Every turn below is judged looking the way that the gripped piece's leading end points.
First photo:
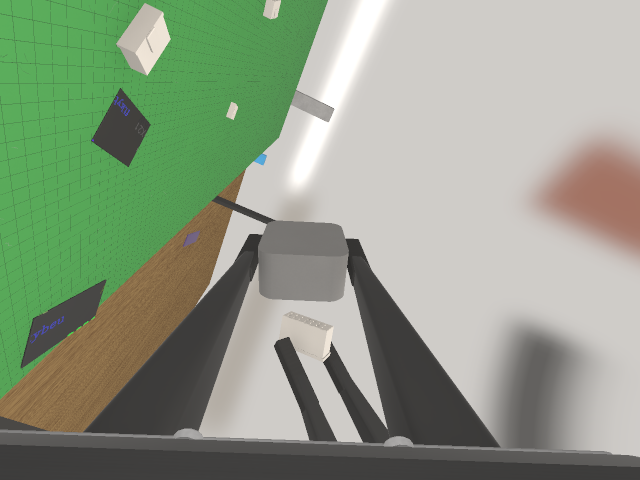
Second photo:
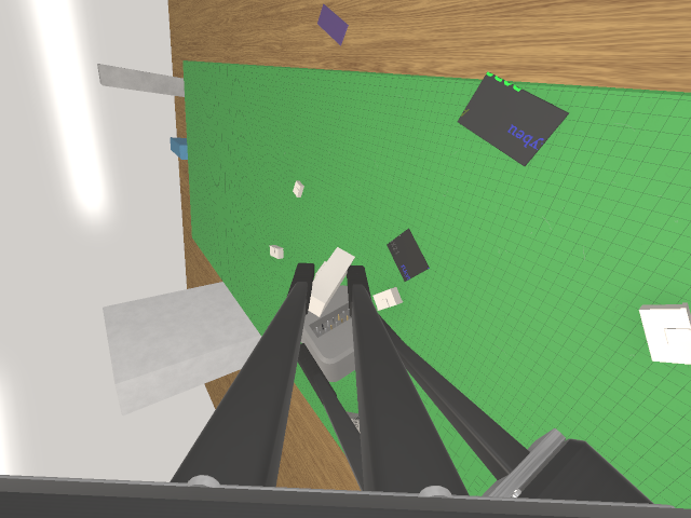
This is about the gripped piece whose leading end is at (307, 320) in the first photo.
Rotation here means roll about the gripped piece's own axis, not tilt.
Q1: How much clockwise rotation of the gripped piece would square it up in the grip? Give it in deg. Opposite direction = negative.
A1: -27
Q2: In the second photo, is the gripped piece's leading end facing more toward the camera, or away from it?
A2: Away
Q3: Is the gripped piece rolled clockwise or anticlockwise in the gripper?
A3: Clockwise
